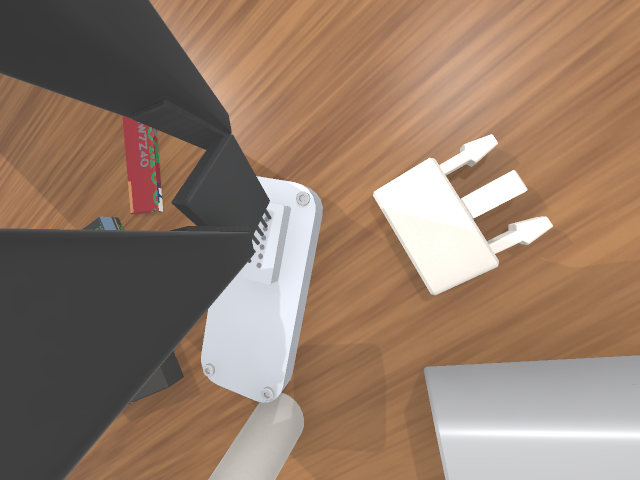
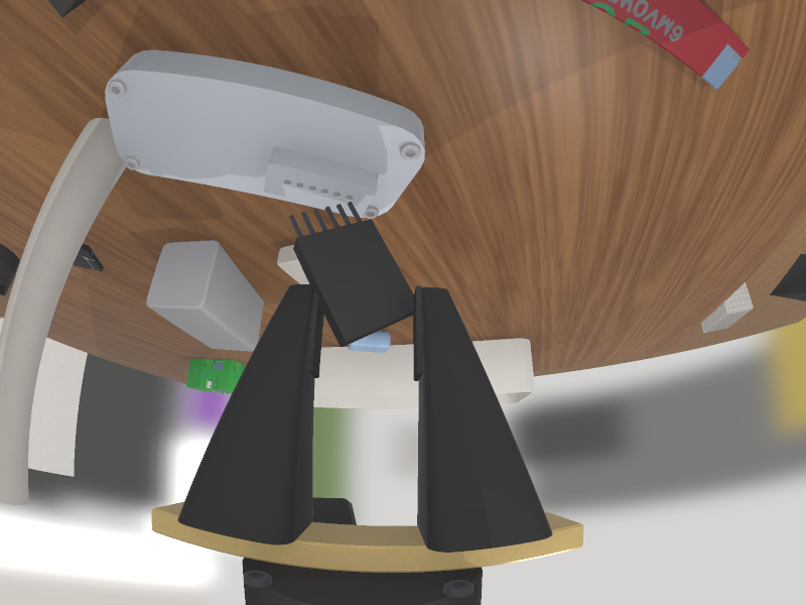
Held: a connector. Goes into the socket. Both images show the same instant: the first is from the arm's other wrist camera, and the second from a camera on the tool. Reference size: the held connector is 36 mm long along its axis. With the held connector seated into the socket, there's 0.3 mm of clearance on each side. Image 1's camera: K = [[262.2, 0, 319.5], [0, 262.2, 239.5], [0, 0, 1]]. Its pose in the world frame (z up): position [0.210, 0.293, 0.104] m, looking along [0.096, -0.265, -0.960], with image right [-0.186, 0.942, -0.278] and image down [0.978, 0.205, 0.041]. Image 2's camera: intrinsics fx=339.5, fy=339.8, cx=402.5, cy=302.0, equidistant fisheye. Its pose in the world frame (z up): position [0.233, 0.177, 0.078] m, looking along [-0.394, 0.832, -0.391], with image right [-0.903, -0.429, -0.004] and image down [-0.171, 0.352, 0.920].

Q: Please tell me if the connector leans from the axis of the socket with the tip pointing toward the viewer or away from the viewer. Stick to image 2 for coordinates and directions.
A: toward
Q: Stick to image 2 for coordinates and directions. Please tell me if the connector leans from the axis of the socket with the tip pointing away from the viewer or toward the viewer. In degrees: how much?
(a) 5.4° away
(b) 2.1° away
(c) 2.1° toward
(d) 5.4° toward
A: c
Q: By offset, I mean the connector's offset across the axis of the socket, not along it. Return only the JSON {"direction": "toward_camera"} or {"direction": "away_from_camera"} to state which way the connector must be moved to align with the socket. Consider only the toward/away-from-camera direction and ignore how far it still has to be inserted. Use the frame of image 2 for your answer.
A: {"direction": "toward_camera"}
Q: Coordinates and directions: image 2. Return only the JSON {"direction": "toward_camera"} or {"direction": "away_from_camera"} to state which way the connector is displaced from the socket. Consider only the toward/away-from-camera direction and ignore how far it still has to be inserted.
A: {"direction": "away_from_camera"}
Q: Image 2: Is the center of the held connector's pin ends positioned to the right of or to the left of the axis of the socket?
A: right
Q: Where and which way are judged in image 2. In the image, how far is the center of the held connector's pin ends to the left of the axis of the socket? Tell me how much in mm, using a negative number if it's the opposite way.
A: -2
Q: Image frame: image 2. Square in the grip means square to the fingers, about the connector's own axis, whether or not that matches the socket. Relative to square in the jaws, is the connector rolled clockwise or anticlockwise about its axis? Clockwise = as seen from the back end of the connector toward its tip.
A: clockwise
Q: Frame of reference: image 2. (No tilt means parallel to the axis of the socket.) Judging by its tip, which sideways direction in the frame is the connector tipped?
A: Left
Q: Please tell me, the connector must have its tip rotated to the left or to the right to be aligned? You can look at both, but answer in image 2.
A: To the right.
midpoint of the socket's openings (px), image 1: (262, 242)
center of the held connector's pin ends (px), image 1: (260, 238)
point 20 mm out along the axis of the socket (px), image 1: (229, 245)
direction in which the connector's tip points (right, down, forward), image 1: [0.17, 0.47, 0.86]
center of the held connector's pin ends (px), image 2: (321, 209)
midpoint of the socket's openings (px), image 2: (318, 190)
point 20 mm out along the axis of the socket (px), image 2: (307, 253)
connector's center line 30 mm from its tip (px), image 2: (372, 307)
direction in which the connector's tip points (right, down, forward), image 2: [-0.48, -0.86, 0.16]
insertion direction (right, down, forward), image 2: [0.00, -0.92, 0.39]
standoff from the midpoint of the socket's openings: 5 mm
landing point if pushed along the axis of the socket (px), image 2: (323, 195)
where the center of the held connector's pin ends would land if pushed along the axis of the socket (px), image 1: (266, 238)
